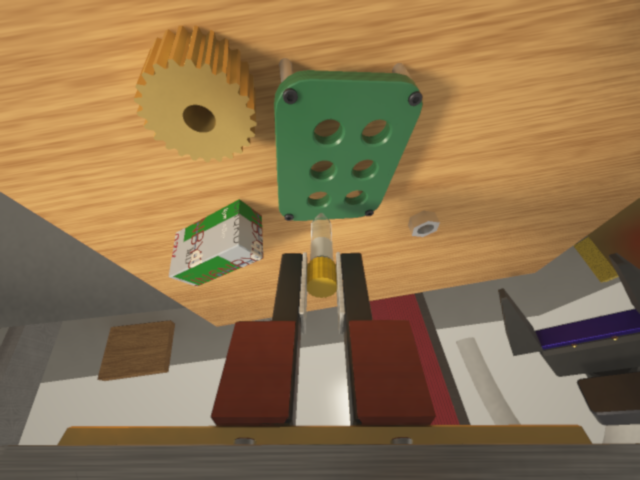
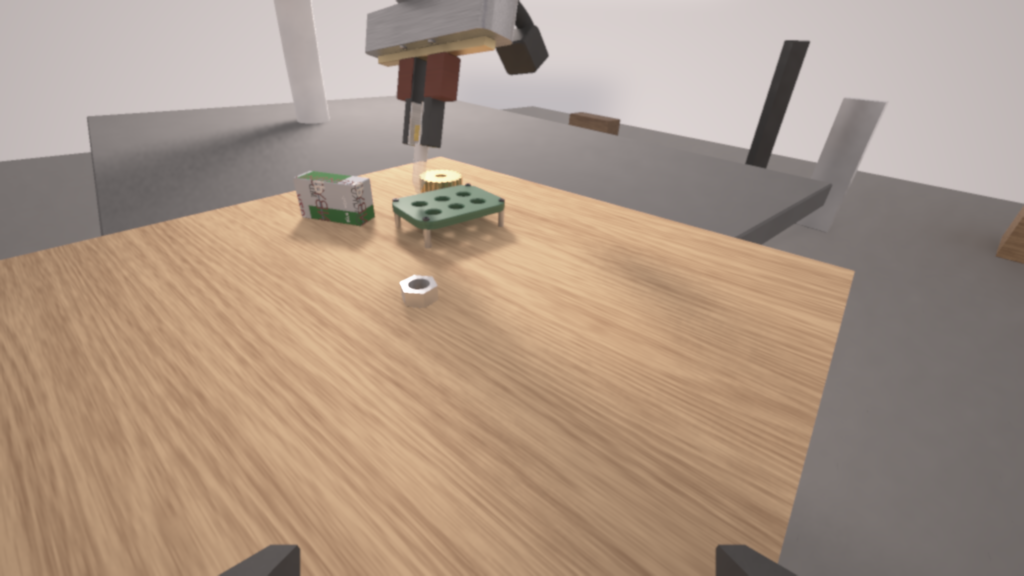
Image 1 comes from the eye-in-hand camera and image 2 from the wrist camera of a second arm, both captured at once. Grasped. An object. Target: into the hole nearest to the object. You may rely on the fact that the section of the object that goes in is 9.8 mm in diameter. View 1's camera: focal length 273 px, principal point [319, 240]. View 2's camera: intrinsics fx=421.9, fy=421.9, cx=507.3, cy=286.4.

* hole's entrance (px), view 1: [318, 200]
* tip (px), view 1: [321, 214]
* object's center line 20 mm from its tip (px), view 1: [321, 240]
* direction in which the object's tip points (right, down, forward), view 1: [0.00, -0.65, 0.76]
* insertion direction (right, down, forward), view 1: [-0.14, -0.84, 0.53]
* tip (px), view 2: [417, 193]
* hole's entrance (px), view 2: [419, 203]
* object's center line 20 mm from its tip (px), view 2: [419, 166]
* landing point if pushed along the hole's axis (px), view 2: [418, 204]
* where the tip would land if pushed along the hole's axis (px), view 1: [318, 201]
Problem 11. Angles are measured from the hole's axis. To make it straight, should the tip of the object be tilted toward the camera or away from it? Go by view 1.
The tip should be tilted 18° toward the camera.
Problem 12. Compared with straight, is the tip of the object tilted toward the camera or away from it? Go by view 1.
The tip is tilted 18° away from the camera.
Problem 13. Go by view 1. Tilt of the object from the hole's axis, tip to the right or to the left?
right
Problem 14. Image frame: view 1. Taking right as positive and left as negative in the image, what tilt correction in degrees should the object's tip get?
-6°
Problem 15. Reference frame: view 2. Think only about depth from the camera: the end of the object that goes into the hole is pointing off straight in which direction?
Toward the camera
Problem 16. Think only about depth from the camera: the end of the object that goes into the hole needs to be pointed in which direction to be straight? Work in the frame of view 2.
Away from the camera
